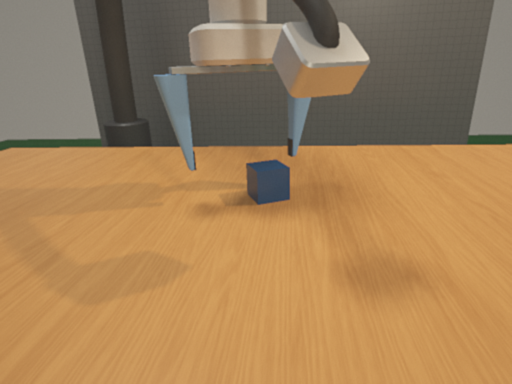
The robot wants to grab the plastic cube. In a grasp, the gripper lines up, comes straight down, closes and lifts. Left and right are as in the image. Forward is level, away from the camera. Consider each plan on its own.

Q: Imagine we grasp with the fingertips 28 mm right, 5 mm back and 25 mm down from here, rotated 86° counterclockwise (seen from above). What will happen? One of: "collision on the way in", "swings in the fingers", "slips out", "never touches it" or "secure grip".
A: secure grip

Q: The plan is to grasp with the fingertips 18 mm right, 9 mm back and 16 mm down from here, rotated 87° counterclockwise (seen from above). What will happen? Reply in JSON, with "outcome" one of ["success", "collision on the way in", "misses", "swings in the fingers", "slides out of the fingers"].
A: {"outcome": "success"}

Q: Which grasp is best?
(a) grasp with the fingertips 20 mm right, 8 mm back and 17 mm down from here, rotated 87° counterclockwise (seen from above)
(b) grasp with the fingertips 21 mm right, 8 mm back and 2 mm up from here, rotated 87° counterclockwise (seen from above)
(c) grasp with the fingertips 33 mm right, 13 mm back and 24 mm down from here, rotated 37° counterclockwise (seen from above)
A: (a)

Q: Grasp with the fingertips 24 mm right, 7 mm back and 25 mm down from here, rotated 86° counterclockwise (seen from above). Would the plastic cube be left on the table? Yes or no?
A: No

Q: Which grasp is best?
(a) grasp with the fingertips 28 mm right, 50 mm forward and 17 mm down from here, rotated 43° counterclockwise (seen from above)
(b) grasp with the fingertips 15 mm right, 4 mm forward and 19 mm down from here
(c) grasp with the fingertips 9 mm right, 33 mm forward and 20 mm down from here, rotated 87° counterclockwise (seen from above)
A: (b)

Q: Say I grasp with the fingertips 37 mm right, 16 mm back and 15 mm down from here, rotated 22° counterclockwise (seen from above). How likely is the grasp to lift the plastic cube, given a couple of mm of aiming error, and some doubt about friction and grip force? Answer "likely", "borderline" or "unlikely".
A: unlikely

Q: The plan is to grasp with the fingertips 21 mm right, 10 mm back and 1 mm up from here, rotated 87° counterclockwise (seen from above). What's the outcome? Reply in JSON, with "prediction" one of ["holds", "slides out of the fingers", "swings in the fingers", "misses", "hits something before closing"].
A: {"prediction": "misses"}

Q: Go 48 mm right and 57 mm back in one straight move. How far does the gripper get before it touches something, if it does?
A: All the way

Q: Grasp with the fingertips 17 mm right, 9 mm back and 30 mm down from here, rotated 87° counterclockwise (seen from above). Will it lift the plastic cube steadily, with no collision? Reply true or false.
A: true
